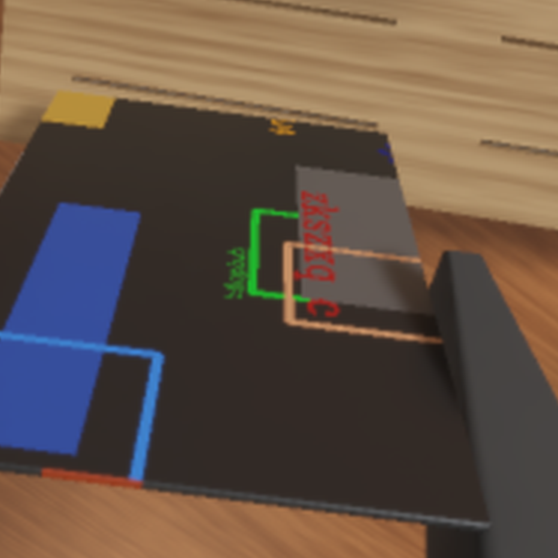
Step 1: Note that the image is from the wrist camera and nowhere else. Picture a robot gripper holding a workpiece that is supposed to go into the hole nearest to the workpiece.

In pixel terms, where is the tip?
(222, 113)
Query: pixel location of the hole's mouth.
(224, 102)
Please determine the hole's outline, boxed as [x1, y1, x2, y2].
[77, 76, 372, 128]
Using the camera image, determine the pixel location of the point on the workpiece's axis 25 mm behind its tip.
(214, 179)
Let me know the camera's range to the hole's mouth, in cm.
18.6 cm
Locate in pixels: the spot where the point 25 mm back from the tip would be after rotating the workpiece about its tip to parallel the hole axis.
(203, 182)
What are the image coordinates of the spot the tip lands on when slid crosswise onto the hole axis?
(216, 130)
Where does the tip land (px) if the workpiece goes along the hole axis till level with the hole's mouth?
(230, 86)
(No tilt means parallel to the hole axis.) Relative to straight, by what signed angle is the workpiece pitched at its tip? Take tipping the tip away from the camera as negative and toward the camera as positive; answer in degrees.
-2°
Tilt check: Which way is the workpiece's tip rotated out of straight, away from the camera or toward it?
The tip is rotated 2° away from the camera.
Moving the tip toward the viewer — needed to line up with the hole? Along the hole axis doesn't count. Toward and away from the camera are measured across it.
no
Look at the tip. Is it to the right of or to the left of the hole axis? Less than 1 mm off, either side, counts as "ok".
ok
